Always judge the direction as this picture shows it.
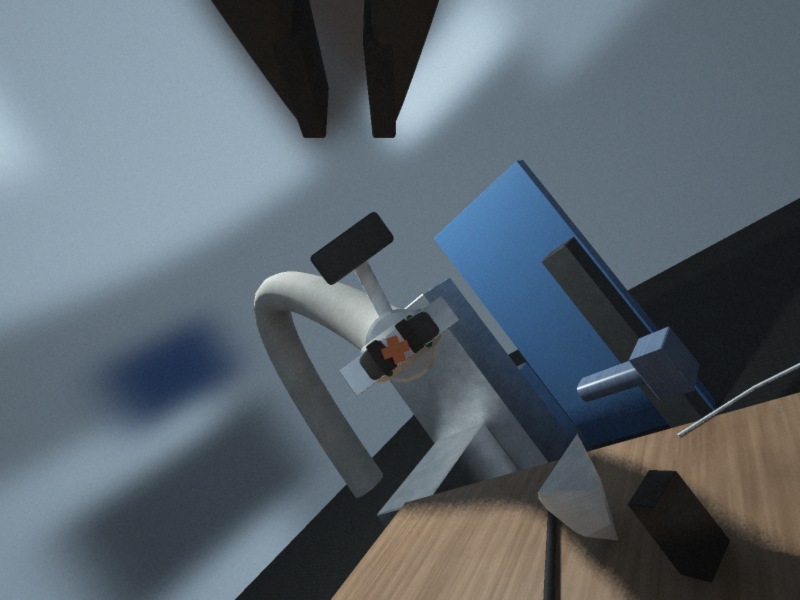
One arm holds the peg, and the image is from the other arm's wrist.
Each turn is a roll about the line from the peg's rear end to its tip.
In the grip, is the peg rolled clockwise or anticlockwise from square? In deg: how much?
Clockwise, 15.7°
